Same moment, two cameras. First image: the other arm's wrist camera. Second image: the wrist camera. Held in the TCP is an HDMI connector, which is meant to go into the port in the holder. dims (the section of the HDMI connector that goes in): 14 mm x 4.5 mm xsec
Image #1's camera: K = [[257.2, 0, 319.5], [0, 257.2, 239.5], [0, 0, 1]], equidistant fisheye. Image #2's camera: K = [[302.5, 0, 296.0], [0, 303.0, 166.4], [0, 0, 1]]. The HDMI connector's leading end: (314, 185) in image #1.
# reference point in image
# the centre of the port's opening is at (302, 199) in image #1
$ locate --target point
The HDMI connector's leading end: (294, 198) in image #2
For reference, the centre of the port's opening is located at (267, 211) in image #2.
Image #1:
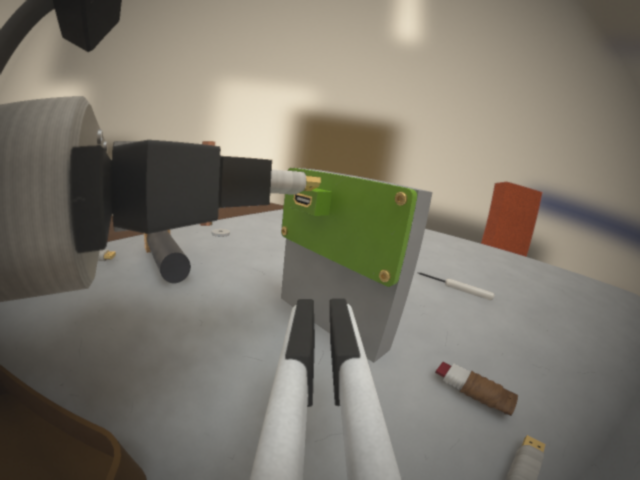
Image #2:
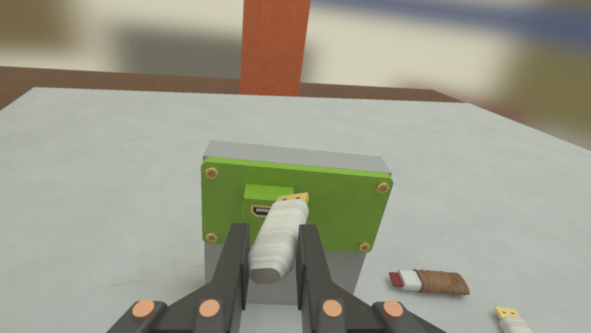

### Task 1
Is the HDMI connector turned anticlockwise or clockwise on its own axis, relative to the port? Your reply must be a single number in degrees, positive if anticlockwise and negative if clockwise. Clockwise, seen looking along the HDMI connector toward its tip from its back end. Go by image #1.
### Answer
+22

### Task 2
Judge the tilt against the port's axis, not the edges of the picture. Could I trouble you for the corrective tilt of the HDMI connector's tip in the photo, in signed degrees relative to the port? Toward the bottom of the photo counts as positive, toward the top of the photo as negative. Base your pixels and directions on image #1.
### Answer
-3°

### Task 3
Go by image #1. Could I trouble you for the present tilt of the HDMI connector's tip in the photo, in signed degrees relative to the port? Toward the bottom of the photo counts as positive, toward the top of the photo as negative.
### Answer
+3°

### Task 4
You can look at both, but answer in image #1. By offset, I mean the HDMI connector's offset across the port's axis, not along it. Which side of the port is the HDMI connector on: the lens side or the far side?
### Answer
the lens side

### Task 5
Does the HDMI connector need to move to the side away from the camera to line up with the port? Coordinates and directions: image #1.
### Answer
Yes

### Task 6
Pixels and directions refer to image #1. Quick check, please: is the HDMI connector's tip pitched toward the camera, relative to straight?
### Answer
Yes

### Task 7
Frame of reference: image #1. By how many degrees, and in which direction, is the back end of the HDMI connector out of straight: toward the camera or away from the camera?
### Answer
14°, away from the camera
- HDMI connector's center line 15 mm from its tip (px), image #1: (289, 183)
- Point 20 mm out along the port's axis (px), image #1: (274, 200)
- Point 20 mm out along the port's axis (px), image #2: (266, 240)
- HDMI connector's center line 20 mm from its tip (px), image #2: (284, 224)
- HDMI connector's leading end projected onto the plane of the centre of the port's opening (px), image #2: (294, 195)
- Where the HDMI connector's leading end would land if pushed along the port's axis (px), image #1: (317, 185)
